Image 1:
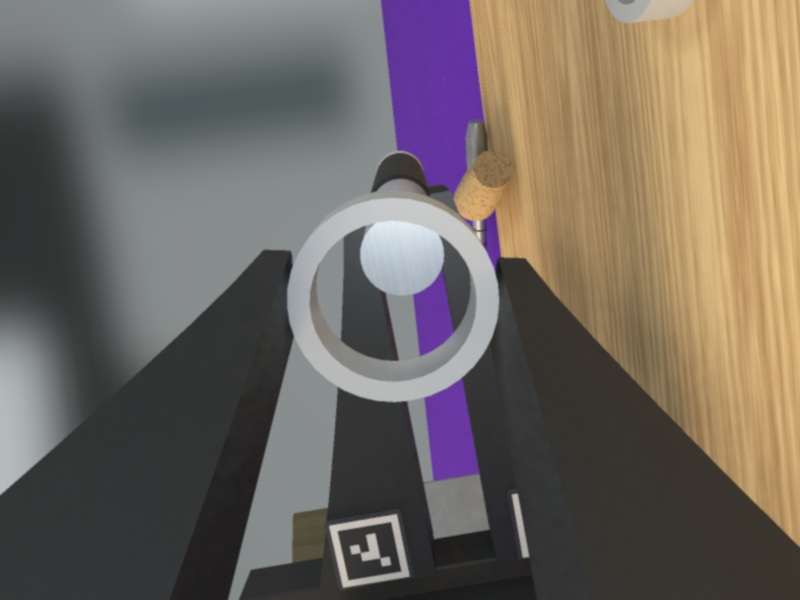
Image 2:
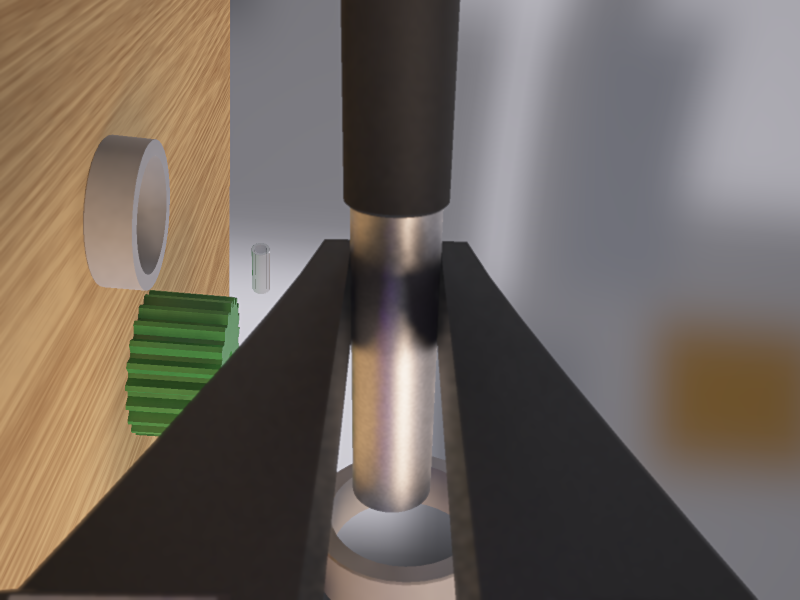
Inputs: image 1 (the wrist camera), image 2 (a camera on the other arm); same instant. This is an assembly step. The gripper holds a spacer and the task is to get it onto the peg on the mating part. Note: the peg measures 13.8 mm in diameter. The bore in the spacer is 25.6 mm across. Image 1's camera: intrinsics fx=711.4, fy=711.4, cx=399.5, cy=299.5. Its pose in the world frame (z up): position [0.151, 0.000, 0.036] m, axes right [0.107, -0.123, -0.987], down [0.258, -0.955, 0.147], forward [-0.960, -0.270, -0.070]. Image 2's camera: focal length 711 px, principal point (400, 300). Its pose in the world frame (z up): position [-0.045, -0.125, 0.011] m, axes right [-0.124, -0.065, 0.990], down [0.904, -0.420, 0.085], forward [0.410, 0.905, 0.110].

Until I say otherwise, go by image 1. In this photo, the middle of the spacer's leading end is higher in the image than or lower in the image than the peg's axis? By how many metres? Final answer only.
0.0054 m lower

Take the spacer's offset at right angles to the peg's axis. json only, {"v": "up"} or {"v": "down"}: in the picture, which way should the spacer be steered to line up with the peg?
{"v": "up"}
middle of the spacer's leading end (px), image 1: (393, 288)
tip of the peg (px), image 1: (402, 255)
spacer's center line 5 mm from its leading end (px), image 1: (393, 296)
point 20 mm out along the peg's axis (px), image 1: (402, 286)
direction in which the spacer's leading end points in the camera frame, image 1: [0.00, -0.27, 0.96]
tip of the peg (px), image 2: (391, 485)
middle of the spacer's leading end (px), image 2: (405, 510)
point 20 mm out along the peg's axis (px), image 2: (389, 570)
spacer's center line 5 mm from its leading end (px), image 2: (404, 532)
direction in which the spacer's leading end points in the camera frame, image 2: [0.02, -0.91, -0.42]
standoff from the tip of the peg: 0.0010 m
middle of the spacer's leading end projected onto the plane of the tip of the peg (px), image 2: (405, 505)
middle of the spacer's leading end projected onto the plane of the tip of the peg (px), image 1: (393, 286)

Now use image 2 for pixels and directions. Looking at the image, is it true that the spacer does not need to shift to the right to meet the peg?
Yes

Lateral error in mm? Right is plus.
2.5 mm
